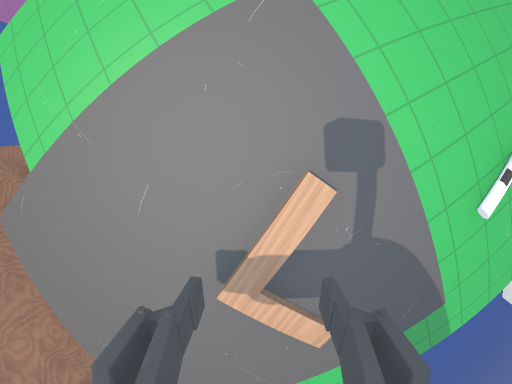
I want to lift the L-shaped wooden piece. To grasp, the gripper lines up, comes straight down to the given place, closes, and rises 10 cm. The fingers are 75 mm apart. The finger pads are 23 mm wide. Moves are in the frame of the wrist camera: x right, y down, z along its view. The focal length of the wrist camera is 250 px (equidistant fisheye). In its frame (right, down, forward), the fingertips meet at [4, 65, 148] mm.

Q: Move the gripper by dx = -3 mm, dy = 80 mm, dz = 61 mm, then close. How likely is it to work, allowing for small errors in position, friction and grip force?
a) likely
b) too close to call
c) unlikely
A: c
